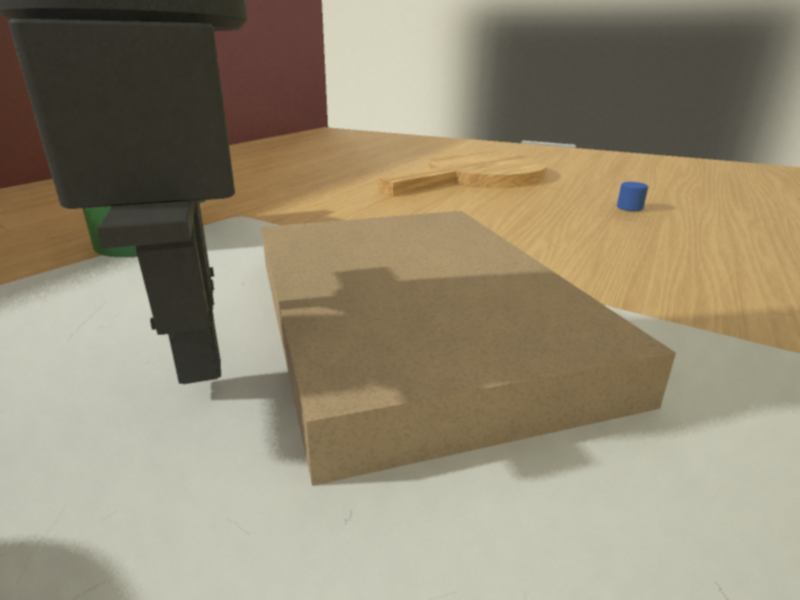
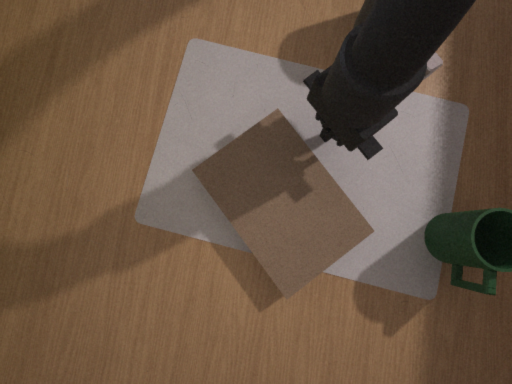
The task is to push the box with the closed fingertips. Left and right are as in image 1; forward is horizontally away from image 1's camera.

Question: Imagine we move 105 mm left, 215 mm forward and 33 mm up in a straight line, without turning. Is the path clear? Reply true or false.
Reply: false
